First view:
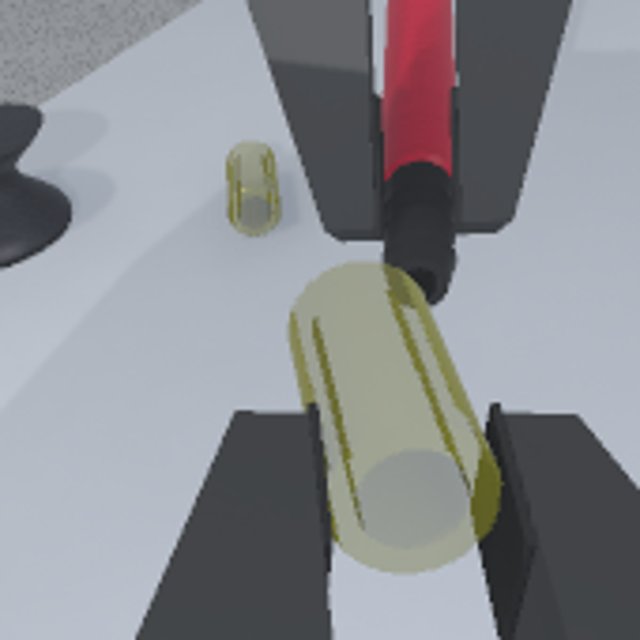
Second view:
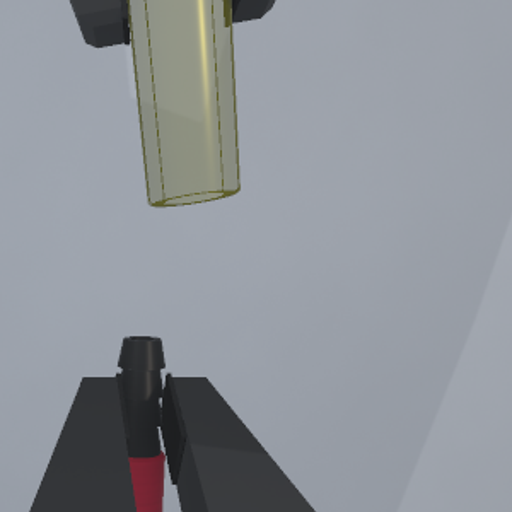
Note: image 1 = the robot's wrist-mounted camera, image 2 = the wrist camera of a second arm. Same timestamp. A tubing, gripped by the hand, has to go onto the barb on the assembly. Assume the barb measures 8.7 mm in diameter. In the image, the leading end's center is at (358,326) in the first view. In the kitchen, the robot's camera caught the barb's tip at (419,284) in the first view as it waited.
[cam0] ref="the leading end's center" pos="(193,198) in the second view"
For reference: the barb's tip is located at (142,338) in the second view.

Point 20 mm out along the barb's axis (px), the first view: (419,390)
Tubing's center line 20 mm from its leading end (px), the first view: (389,424)
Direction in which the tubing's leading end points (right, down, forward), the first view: [-0.04, -0.53, 0.84]
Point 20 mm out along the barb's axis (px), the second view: (146,222)
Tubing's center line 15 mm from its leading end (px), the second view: (185,91)
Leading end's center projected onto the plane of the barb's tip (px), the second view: (185,347)
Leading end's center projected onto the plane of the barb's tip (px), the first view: (365,206)

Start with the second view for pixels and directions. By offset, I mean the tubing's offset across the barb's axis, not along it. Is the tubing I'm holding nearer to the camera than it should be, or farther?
It's nearer than it should be.

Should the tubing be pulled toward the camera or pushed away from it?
pushed

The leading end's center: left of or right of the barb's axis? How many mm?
7 mm right

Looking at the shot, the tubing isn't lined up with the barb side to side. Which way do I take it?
Left

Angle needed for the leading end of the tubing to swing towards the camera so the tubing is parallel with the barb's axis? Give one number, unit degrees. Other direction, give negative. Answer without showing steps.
11

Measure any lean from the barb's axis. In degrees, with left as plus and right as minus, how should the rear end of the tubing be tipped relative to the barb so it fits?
-8°

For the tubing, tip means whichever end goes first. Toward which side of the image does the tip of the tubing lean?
Right

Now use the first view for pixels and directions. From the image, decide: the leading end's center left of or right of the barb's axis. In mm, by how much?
6 mm left
